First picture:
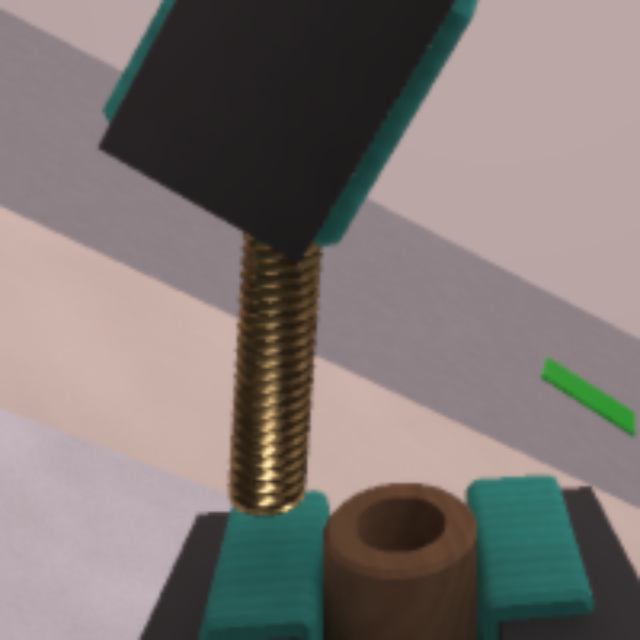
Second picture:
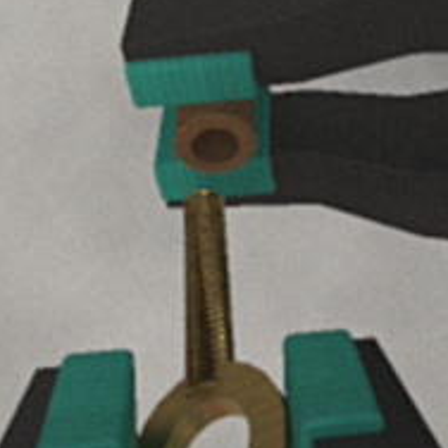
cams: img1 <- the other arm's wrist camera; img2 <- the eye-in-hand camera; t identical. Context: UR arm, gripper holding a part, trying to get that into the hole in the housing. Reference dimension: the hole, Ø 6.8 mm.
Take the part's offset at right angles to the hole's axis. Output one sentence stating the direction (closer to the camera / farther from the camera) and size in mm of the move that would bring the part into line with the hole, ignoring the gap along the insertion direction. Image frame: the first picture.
Move it 3.7 mm closer to the camera.

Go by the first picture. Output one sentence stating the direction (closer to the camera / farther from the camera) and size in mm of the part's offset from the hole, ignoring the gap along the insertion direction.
The part is 3.7 mm farther from the camera.

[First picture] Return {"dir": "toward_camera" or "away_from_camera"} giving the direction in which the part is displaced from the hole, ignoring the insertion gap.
{"dir": "away_from_camera"}

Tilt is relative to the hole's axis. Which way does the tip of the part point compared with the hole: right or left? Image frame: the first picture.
Left

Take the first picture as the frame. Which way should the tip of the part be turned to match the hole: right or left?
Right

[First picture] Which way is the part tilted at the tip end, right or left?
Left

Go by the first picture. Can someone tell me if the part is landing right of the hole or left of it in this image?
It's landing left of it.

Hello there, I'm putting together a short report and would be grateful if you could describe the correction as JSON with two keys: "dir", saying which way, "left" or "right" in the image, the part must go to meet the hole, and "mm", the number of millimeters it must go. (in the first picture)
{"dir": "right", "mm": 9.9}

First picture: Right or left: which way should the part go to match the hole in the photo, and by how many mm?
Right, 9.9 mm

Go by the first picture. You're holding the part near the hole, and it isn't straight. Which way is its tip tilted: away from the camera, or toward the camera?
away

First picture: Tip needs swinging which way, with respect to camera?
Toward the camera.
